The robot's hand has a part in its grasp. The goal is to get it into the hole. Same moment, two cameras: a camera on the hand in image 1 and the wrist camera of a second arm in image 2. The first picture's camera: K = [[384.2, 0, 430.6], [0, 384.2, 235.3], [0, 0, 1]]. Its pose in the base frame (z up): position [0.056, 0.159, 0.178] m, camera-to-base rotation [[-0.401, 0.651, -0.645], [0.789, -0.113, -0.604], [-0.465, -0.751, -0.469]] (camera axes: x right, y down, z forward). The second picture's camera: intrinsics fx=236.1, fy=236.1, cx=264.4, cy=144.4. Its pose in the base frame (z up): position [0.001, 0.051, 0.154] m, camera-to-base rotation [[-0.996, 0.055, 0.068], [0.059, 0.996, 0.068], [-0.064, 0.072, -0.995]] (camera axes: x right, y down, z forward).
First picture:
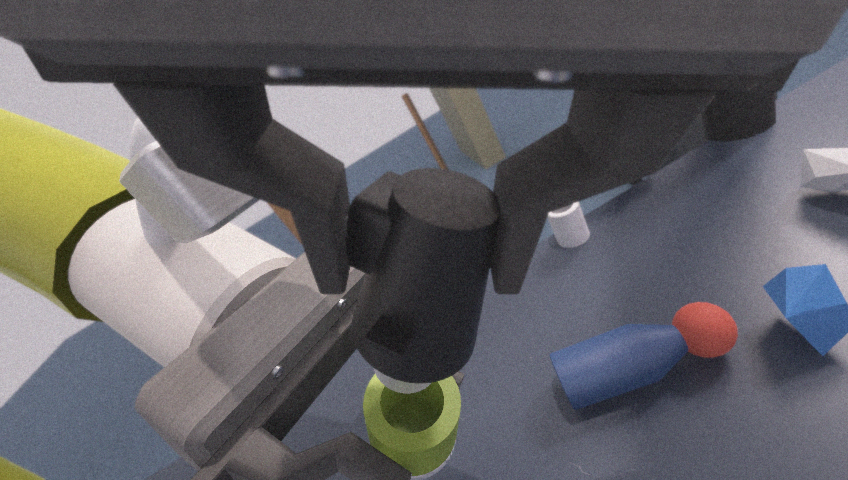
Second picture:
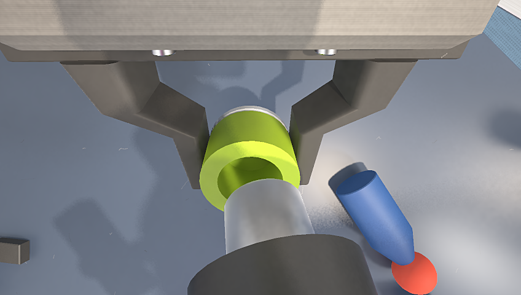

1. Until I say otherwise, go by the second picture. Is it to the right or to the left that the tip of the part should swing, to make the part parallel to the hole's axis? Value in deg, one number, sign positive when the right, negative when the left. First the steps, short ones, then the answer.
Tip at [262, 203]
20 mm back along its center line: [279, 282]
If it were straight, that would be at [268, 278]
The difference has a component of 11.3 px to the right
At about 4.85 px/mm, that's 11.3 / 4.85 = 2.3 mm
Its tail end leans asin(2.3 / 20) = 7° that way, so its tip points to the left
Final answer: 7
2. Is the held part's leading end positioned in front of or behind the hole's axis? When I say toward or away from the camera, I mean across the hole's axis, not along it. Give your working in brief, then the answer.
The second picture: tip at [262, 203], hole at [250, 183]
The first picture: tip at [405, 364], hole at [412, 399]
Let g be the gap along the axis, d the offset away from the second picture's camera, and s the offset to the right in the second picture
s ≈ 3.5 mm
In the second picture it looks 5.5 mm out along the axis: 0.68 g + 0.74 d - 0.02 s = 5.5
In the first picture it looks 10.7 mm out along the axis: 0.45 g - 0.47 d + 0.76 s = 10.7
Solving: g = 13.1 mm, d = -4.5 mm
Final answer: In front
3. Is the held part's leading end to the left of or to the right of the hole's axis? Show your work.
Tip at [262, 203], hole at [250, 183]
Gap along the axis ≈ 13.2 mm
Pushed straight in, it lands at [260, 172]
Its miss has a component of 10.7 px to the right
Scale that way ≈ 3.08 px/mm
Offset = 10.7 / 3.08 = 3.5 mm
Final answer: Right
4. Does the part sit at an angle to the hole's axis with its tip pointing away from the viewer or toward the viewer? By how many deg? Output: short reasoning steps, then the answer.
Tip at [262, 203]
20 mm back along its center line: [279, 282]
If it were straight, that would be at [268, 278]
The difference has a component of 6.4 px away from the viewer
At about 2.53 px/mm, that's 6.4 / 2.53 = 2.5 mm
Its tail end leans asin(2.5 / 20) = 7° that way, so its tip points toward the viewer
Final answer: 7° toward
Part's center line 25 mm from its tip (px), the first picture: [417, 314]
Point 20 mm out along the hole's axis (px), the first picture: [411, 367]
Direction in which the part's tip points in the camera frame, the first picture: [-0.19, 0.78, 0.60]
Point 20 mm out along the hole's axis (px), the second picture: [251, 236]
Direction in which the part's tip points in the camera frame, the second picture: [-0.17, -0.64, 0.75]
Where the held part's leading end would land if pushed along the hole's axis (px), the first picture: [406, 385]
